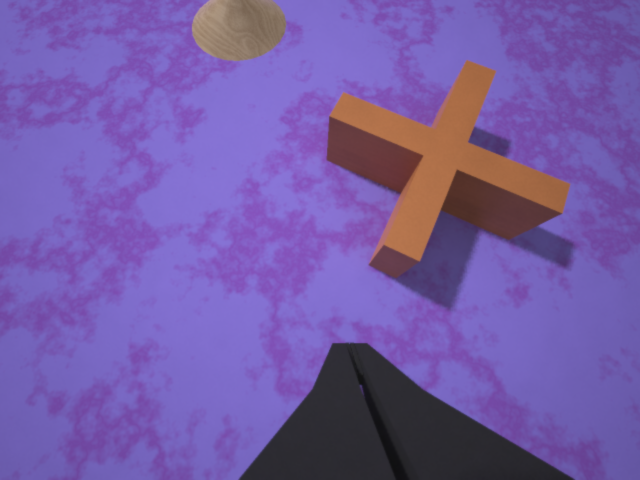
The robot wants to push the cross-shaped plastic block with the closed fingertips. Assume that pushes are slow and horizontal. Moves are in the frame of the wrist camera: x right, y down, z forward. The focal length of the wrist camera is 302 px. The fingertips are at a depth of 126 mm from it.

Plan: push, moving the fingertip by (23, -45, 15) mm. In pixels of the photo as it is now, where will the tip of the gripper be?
(396, 238)

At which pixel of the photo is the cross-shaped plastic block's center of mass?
(430, 170)

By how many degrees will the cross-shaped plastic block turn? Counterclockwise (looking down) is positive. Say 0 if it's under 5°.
0
